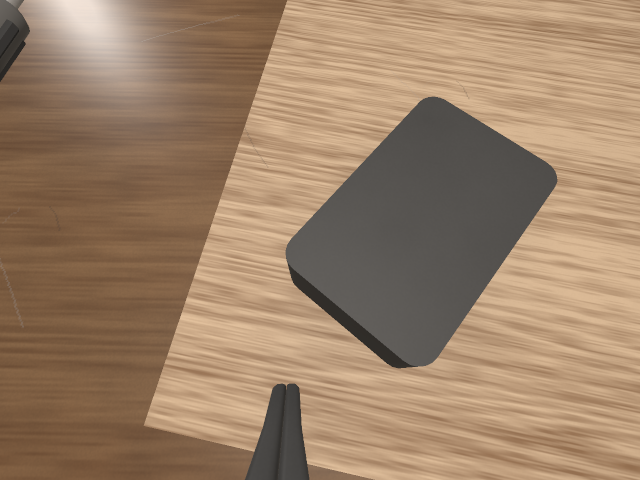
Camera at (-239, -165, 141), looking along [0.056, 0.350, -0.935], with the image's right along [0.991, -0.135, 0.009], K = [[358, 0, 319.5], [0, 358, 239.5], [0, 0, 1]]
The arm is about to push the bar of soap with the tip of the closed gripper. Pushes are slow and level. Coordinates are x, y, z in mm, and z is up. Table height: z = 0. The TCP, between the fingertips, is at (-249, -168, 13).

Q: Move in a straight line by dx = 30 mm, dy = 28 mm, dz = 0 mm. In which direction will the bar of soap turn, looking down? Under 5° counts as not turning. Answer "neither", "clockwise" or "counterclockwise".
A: neither
